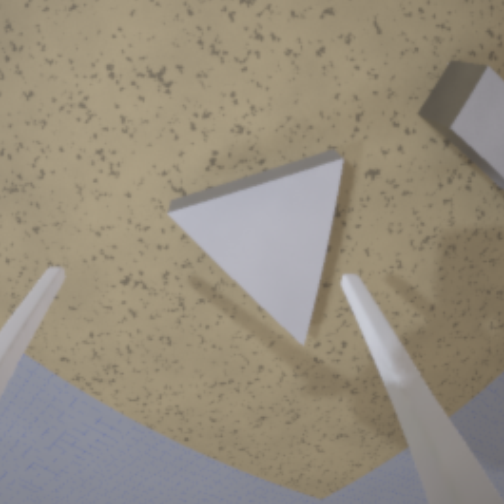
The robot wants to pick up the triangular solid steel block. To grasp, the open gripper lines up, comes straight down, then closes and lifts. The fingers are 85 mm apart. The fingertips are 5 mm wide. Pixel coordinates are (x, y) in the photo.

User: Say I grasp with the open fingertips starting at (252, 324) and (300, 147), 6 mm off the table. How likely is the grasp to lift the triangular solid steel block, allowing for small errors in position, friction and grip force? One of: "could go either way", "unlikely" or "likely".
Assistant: could go either way
